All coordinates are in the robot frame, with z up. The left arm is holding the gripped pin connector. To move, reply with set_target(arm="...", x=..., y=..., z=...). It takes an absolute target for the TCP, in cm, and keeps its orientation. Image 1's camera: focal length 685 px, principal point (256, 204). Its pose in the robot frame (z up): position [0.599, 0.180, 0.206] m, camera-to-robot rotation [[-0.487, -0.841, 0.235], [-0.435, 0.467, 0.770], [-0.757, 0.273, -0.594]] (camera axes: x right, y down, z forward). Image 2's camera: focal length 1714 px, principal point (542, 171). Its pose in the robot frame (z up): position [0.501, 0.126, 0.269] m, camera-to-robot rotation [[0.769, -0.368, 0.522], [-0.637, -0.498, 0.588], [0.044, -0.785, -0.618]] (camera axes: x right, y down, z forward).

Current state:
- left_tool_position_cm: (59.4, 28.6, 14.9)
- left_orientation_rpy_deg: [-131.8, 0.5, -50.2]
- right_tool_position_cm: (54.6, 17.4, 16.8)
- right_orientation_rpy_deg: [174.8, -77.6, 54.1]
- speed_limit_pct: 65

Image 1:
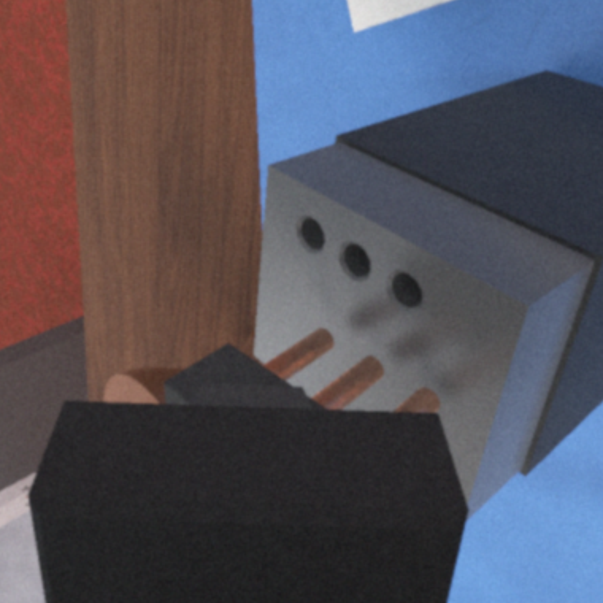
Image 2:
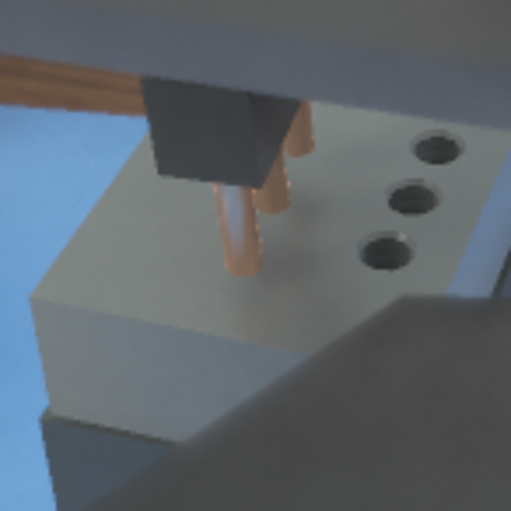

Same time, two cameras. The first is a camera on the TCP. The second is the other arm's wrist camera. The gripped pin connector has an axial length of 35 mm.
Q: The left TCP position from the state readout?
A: (59.4, 28.6, 14.9)
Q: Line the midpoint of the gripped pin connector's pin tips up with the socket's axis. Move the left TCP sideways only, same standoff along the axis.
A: set_target(arm="left", x=61.3, y=27.9, z=14.9)
